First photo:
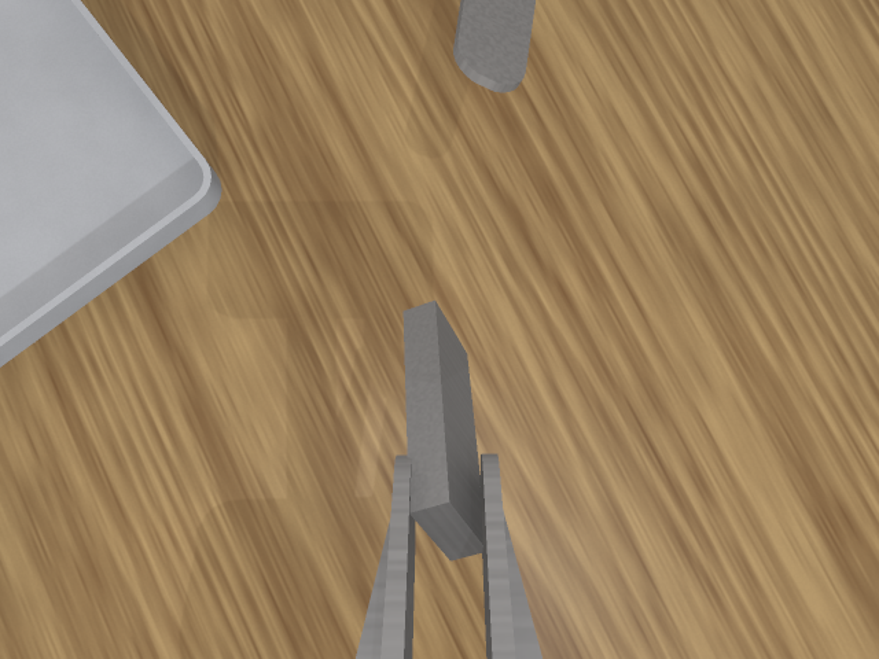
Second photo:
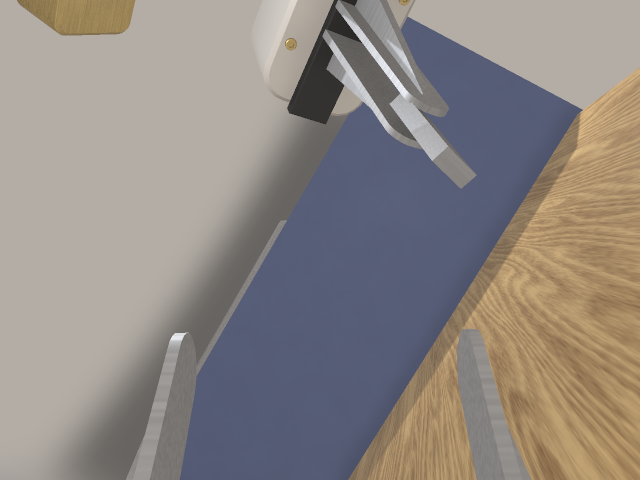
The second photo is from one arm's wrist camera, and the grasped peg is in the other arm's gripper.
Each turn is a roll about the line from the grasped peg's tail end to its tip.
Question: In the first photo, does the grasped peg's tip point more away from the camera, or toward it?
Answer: Away

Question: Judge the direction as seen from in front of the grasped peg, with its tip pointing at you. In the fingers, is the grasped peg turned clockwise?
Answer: Yes
